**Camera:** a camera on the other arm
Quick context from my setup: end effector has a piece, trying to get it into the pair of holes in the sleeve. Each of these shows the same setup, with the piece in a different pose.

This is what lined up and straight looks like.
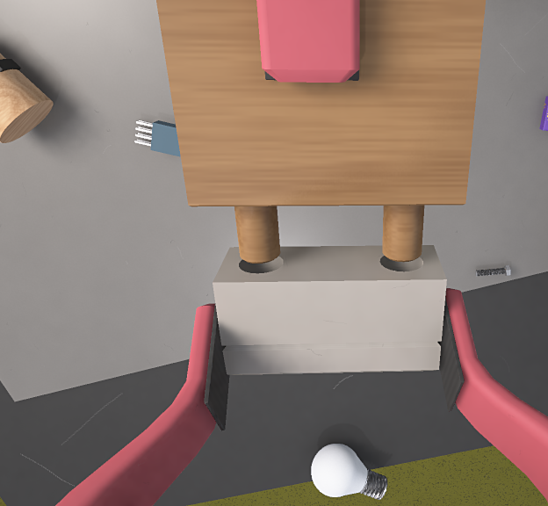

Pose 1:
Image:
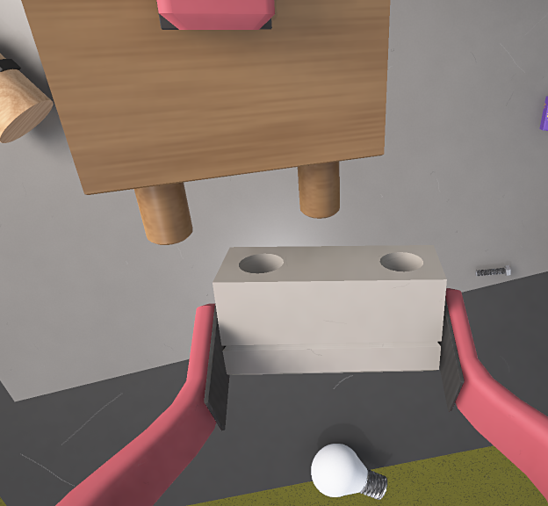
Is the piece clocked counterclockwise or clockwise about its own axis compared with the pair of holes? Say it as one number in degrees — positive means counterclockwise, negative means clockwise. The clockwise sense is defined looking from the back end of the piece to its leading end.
19
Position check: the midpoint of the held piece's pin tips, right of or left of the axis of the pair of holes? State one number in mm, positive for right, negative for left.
-16.5
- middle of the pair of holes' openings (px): x=331, y=262
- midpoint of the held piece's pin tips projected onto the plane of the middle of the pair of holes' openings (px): x=253, y=265

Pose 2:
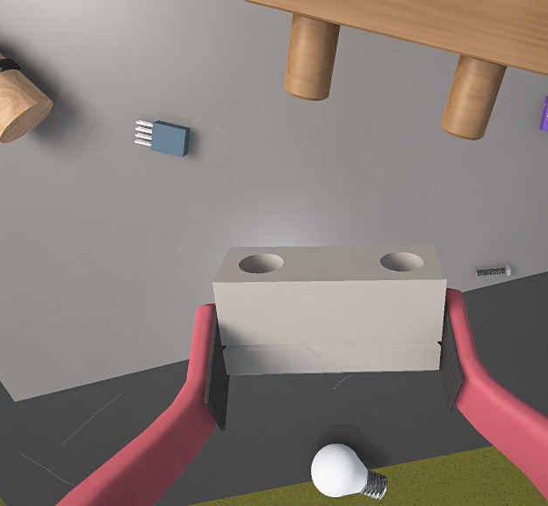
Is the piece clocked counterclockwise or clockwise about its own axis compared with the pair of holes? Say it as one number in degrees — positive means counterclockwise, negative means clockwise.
-10
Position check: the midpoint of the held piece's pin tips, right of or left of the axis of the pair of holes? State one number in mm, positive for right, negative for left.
10.4
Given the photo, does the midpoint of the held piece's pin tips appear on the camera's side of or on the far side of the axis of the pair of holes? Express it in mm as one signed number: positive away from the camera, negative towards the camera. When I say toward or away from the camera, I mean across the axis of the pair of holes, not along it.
0.1
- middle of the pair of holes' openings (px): x=331, y=262
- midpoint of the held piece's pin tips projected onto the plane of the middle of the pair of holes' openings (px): x=380, y=261

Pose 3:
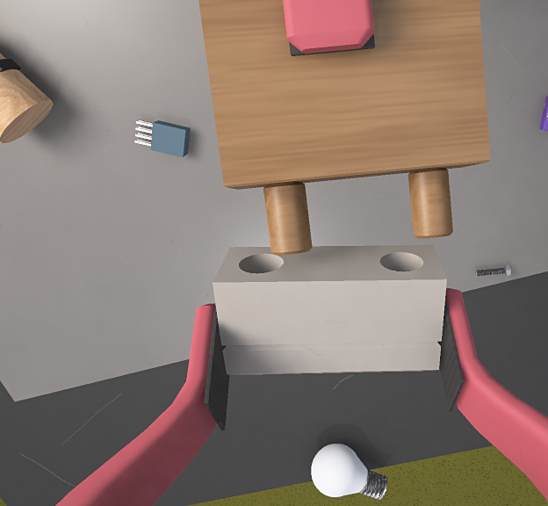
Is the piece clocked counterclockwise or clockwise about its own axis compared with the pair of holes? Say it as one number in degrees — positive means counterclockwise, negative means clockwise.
6
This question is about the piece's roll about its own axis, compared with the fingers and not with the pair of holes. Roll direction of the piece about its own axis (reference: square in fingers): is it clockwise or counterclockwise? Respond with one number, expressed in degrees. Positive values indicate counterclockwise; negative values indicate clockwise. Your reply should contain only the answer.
6
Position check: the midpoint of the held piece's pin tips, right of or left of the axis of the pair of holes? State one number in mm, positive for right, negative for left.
6.8
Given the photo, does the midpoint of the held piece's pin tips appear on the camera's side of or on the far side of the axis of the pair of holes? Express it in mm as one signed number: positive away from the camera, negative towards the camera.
-0.7
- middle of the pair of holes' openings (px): x=331, y=262
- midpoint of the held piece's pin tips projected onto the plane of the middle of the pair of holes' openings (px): x=363, y=263

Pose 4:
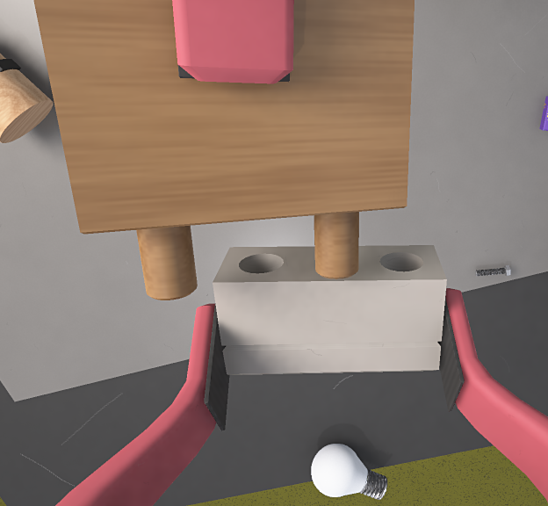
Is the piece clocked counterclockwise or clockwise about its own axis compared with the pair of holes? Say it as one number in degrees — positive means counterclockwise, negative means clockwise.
16
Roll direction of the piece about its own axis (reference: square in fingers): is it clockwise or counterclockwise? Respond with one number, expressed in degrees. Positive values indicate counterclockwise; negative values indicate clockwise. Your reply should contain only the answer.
0
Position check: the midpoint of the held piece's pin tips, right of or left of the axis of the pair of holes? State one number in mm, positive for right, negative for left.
-14.5
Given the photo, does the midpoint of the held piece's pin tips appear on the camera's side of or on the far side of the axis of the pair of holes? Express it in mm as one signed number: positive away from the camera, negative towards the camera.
-12.2
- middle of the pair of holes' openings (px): x=331, y=262
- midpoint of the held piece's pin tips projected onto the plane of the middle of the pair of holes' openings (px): x=260, y=295

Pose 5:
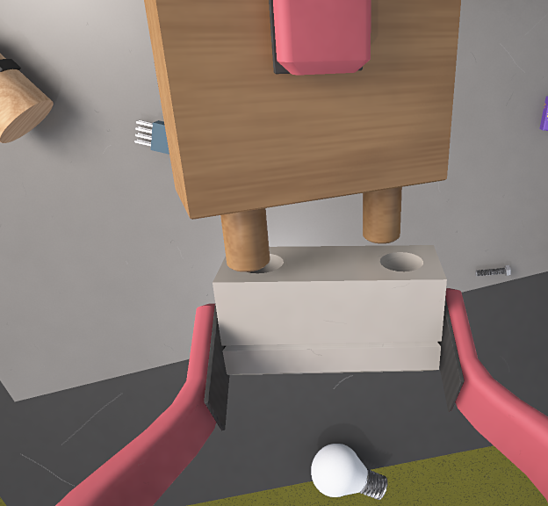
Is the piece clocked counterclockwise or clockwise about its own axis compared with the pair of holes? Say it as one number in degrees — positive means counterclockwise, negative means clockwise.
25
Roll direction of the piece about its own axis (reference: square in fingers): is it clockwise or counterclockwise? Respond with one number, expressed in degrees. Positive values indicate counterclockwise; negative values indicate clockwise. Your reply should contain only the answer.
0
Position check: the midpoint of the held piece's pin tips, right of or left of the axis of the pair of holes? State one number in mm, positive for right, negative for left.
-2.7
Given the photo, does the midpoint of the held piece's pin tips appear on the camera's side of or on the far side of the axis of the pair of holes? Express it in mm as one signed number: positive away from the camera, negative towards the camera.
0.4
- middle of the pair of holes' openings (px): x=331, y=262
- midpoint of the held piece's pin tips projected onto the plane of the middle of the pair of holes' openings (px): x=319, y=262

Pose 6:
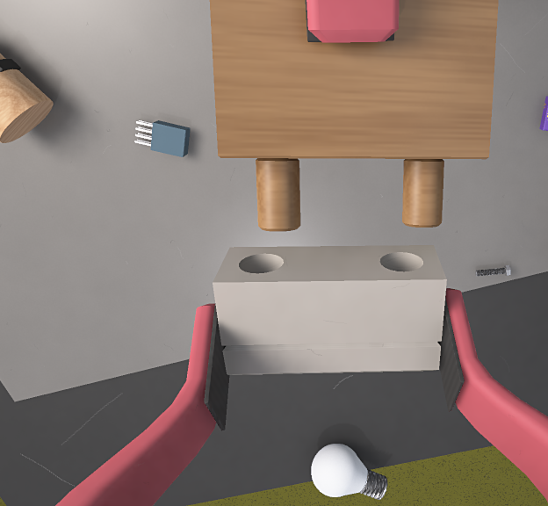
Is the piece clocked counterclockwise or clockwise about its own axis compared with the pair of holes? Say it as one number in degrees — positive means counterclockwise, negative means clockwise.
10
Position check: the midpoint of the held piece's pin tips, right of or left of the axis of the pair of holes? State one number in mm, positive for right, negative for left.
4.5
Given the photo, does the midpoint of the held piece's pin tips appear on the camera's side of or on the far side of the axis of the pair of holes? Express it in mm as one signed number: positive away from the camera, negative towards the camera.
0.1
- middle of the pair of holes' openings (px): x=331, y=262
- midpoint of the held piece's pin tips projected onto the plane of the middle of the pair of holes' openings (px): x=353, y=261

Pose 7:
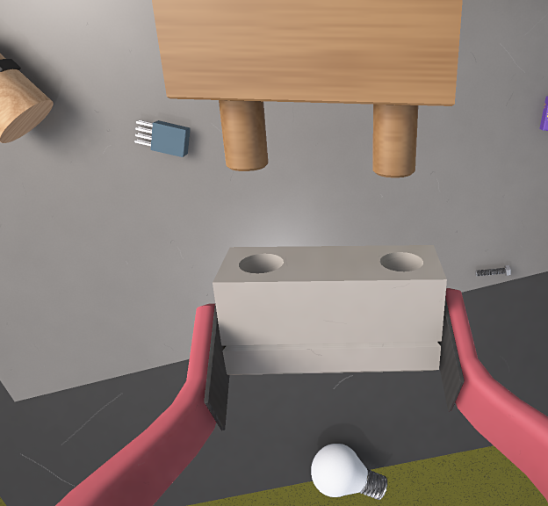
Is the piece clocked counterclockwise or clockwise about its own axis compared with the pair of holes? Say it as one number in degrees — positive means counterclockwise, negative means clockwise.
-10
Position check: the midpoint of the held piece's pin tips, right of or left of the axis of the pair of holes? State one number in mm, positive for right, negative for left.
-2.0
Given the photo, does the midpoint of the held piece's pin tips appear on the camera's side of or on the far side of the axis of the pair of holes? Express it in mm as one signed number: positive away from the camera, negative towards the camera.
2.4
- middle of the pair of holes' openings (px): x=331, y=262
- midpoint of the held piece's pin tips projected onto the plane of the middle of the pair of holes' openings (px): x=322, y=257
